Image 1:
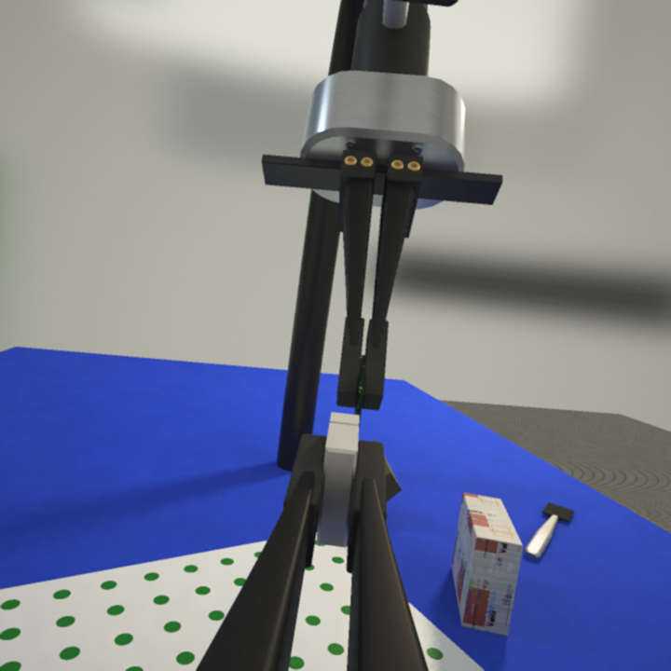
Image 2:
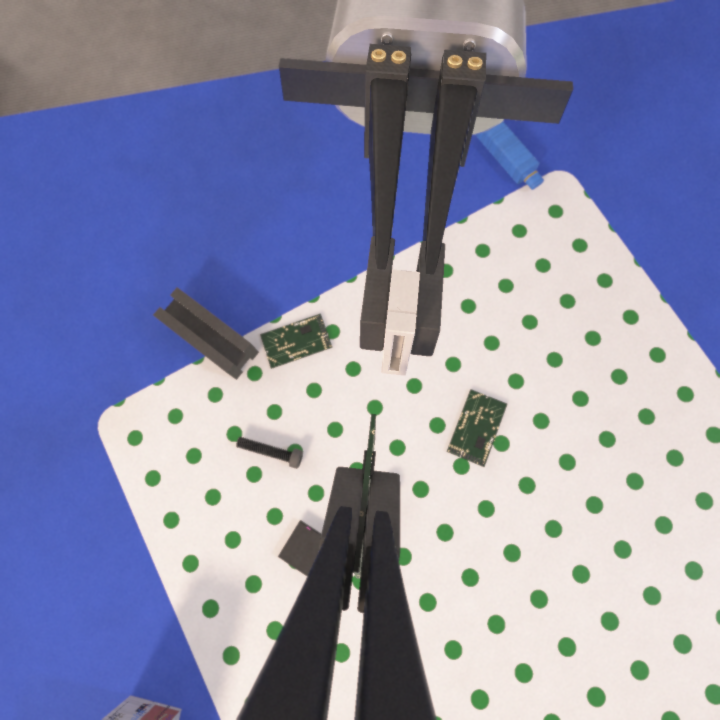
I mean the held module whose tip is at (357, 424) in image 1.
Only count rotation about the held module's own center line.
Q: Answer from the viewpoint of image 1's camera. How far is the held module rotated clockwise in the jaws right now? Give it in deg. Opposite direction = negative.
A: 2
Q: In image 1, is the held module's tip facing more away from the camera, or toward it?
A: toward
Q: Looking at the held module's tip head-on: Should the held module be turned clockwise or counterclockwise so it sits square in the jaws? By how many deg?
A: 2° counterclockwise
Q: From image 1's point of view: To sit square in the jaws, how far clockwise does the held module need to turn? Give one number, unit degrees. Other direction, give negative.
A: -2
